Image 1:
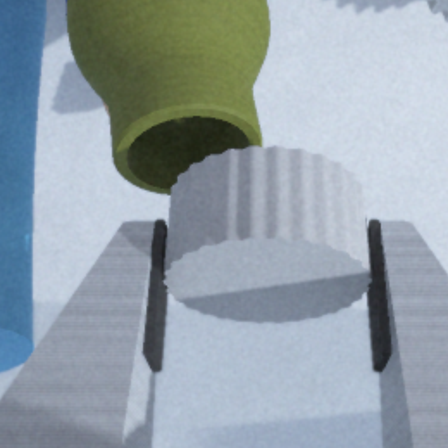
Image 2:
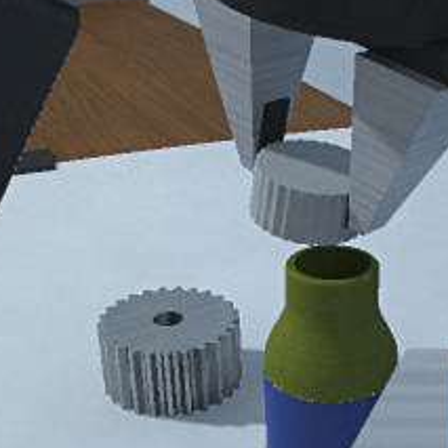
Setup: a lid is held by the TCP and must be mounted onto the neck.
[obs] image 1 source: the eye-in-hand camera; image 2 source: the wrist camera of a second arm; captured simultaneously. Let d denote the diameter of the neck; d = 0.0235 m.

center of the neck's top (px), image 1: (189, 156)
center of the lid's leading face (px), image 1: (267, 203)
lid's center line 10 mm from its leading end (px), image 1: (267, 261)
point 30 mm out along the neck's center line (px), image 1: (216, 338)
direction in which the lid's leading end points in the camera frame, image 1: [0.00, -0.87, 0.49]
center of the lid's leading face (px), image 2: (307, 214)
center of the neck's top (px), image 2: (332, 263)
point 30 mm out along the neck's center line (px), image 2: (335, 147)
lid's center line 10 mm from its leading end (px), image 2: (313, 179)
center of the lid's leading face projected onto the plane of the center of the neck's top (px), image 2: (307, 248)
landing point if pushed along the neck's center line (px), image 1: (257, 154)
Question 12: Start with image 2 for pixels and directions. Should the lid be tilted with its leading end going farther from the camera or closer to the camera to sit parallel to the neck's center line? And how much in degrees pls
closer, 7 degrees
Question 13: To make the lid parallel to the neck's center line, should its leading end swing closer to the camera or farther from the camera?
closer
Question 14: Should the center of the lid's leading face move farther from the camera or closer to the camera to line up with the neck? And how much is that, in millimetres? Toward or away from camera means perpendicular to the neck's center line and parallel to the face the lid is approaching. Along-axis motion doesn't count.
closer, 9 mm
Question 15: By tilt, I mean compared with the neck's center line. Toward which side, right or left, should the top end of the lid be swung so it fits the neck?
left
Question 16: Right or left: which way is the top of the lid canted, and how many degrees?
Right, 7 degrees
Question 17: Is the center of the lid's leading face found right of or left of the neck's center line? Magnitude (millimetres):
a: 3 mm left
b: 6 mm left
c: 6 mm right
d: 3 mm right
b
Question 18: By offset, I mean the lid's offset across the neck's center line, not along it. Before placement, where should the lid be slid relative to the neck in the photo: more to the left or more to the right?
It should be slid more to the right.
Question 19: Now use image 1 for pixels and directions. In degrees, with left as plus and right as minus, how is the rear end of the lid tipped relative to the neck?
+10°
